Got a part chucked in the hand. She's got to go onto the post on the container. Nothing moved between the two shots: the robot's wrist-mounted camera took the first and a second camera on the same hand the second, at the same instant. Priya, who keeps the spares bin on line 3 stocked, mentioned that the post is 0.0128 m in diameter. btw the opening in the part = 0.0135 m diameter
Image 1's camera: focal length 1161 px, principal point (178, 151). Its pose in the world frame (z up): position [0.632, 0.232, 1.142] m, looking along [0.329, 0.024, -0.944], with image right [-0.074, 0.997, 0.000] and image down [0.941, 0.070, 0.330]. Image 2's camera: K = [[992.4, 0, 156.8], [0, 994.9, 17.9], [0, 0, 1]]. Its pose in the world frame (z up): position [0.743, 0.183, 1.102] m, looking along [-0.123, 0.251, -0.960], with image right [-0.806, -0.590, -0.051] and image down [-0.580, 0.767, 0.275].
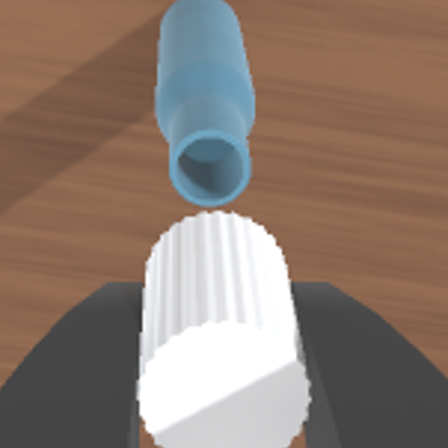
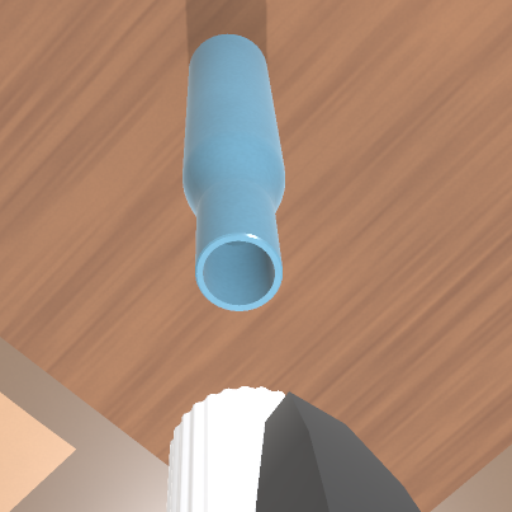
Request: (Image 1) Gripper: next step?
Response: It's lined up and straight, so slide it straight on.
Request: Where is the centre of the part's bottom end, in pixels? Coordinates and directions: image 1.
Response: (216, 276)
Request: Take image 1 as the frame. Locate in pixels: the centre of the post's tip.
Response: (210, 169)
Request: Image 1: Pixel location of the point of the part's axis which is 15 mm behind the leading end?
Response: (219, 333)
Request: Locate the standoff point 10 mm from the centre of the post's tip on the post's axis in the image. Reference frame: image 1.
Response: (211, 192)
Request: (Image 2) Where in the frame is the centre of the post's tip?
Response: (238, 273)
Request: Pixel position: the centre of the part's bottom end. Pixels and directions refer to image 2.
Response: (249, 455)
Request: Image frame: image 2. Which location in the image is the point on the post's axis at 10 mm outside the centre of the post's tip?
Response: (240, 311)
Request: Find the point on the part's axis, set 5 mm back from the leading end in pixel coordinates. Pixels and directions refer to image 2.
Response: (251, 488)
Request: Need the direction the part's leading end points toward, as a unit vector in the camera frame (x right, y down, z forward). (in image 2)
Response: [0.05, -0.27, 0.96]
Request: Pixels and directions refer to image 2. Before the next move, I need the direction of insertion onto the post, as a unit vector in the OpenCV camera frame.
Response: [0.05, -0.27, 0.96]
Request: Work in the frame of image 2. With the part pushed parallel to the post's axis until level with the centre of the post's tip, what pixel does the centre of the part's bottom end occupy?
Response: (239, 271)
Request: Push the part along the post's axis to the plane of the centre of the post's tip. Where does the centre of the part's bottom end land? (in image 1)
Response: (208, 169)
